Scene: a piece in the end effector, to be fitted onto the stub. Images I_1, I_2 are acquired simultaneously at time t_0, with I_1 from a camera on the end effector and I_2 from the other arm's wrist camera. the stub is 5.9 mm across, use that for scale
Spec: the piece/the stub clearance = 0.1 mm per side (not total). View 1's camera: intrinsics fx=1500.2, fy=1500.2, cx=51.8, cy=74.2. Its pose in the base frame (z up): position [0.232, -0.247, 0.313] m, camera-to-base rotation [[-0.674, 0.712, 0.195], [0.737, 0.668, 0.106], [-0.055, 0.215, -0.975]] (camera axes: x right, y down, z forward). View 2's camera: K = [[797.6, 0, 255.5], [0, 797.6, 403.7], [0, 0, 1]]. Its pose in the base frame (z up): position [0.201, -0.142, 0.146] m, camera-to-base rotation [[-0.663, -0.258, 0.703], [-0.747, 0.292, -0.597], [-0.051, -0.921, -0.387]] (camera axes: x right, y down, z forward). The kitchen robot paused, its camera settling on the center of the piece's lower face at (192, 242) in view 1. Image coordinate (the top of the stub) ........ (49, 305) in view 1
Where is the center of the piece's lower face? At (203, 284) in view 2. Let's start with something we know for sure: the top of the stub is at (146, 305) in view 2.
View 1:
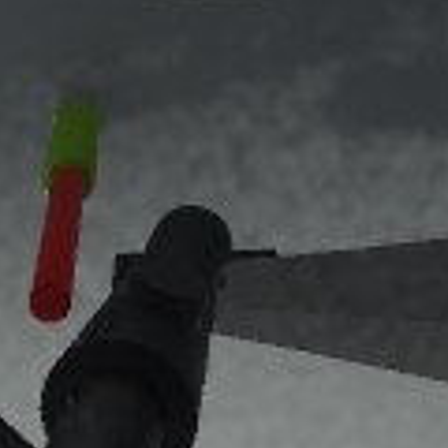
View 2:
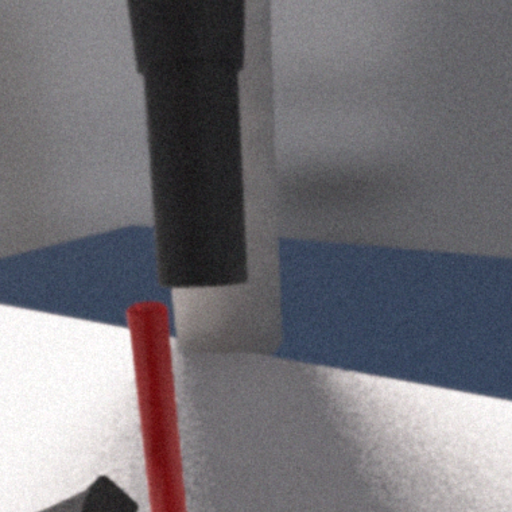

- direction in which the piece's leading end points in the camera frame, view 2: [0.05, 0.98, 0.22]

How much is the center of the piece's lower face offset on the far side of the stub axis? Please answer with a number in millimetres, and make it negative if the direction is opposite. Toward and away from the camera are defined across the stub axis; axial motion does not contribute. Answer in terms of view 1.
-12.6

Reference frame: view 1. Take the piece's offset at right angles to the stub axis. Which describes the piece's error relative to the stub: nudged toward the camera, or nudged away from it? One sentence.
It's nudged toward the camera.
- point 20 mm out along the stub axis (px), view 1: (40, 363)
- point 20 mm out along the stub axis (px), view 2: (131, 163)
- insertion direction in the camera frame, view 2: [0.05, 0.92, 0.39]
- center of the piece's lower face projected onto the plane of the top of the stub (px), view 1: (190, 224)

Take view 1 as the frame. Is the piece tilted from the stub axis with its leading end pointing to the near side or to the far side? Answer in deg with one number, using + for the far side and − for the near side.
-1.1

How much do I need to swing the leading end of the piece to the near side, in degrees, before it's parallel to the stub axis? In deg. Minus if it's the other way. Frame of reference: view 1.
-1.1

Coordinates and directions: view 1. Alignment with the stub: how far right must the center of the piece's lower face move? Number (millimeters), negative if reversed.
-19.1
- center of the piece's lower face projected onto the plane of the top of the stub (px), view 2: (208, 347)
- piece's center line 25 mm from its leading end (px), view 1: (161, 313)

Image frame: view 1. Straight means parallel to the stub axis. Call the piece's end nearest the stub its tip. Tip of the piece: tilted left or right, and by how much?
Right by 10.3°

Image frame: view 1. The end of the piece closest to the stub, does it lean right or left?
It leans right.
